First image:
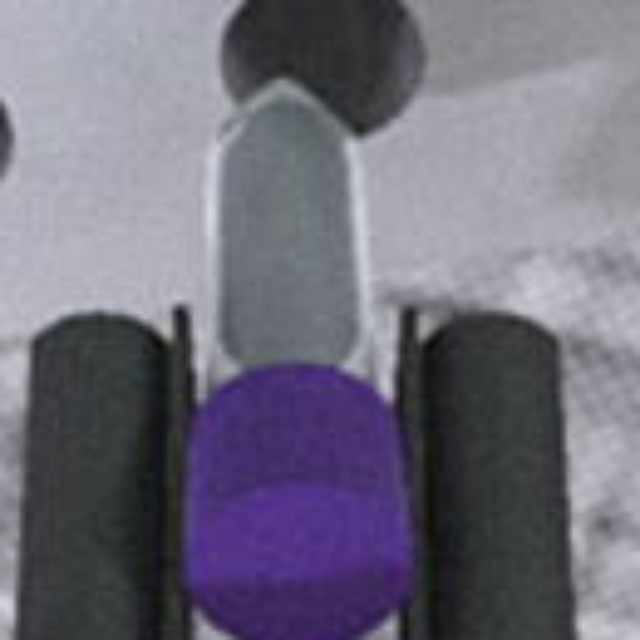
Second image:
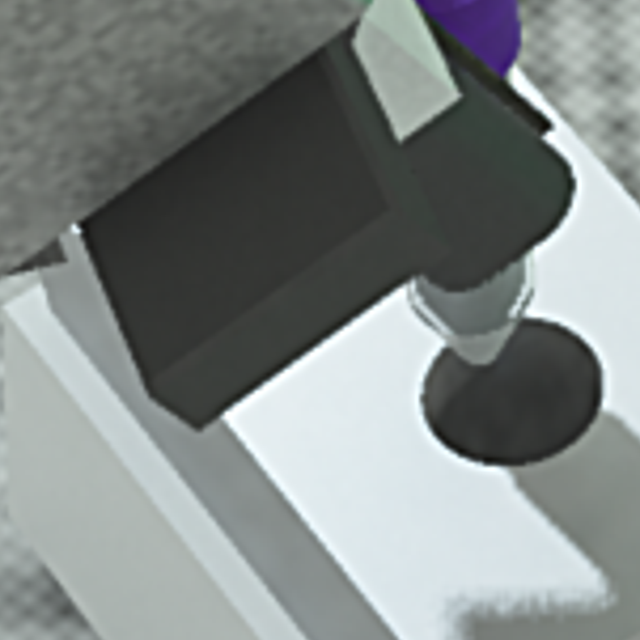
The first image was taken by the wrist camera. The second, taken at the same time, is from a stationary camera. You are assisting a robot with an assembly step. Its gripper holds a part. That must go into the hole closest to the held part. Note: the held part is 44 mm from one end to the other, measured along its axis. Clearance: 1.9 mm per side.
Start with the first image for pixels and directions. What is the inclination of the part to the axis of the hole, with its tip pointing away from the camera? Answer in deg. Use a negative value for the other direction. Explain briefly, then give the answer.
Tip at [281, 94]
30 mm back along its center line: [292, 393]
If it were straight, that would be at [278, 412]
The difference has a component of 18.1 px closer to the camera
At about 14.67 px/mm, that's 18.1 / 14.67 = 1.2 mm
Its back end leans asin(1.2 / 30) = 2° that way, so its tip points farther from the camera
Final answer: 2
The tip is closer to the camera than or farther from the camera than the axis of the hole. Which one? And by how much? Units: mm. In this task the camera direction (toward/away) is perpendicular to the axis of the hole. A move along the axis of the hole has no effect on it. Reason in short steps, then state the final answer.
The first image: tip at [281, 94], hole at [322, 60]
The second image: tip at [480, 352], hole at [512, 390]
Let g be the gap along the axis, d the offset away from the first image's camera, and s the offset to the right in the first image
s ≈ -2.5 mm
In the first image it looks 2.1 mm out along the axis: 0.53 g + 0.85 d + 0.01 s = 2.1
In the second image it looks 3.1 mm out along the axis: 0.59 g - 0.16 d - 0.79 s = 3.1
Solving: g = 2.2 mm, d = 1.1 mm
Final answer: 1.1 mm farther
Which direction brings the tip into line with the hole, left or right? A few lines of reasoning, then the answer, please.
Tip at [281, 94], hole at [322, 60]
Gap along the axis ≈ 2.1 mm
Pushed straight in, it lands at [281, 76]
Its miss has a component of 40.4 px left
Scale that way ≈ 16.03 px/mm
Offset = 40.4 / 16.03 = 2.5 mm
Final answer: right
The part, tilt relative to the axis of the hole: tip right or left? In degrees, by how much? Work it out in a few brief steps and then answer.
Tip at [281, 94]
30 mm back along its center line: [292, 393]
If it were straight, that would be at [278, 412]
The difference has a component of 13.3 px right
At about 19.33 px/mm, that's 13.3 / 19.33 = 0.7 mm
Its back end leans asin(0.7 / 30) = 1° that way, so its tip points left
Final answer: 1 deg left
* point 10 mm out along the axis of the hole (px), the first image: [323, 151]
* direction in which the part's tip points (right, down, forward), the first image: [-0.02, -0.60, 0.80]
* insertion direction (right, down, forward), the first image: [0.00, -0.63, 0.77]
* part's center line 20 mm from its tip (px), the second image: [456, 175]
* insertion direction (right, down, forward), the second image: [0.10, 0.61, 0.79]
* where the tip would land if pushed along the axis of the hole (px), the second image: [484, 370]
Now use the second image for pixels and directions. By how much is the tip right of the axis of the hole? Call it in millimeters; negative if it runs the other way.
-1.6
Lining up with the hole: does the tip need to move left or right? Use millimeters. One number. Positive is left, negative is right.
-1.6
